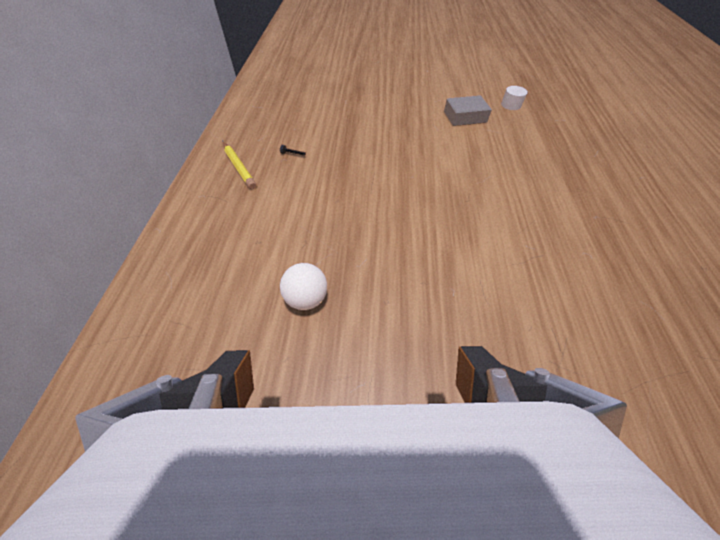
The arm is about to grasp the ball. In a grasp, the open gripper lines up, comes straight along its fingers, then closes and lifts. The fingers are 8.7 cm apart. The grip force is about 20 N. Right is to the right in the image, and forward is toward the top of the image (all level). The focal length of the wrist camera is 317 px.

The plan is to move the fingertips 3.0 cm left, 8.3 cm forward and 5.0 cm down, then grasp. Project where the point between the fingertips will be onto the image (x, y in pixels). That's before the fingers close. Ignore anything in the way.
(313, 271)

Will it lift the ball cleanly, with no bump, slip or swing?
Yes.
